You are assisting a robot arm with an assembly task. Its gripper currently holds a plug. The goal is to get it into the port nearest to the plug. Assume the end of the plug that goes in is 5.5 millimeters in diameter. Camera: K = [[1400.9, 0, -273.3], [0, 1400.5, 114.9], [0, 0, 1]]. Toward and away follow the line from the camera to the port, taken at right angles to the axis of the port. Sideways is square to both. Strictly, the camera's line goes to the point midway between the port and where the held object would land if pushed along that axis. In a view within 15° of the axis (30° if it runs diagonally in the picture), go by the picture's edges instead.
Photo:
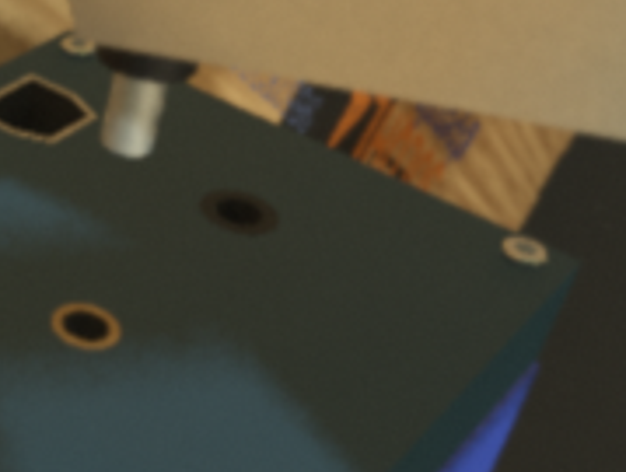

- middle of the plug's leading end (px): [124, 148]
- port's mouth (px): [85, 326]
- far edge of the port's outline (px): [89, 311]
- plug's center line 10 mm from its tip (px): [144, 67]
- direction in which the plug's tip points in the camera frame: [-0.06, 0.86, 0.51]
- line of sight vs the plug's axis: 61°
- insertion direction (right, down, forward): [-0.04, 0.84, 0.54]
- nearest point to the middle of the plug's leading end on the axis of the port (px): [128, 137]
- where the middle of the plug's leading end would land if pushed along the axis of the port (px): [81, 338]
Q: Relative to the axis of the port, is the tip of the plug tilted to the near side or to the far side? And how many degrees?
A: near side, 2°
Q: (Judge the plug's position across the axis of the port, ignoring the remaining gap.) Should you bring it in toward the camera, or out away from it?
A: Out away from it
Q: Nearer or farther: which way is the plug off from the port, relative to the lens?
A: Nearer
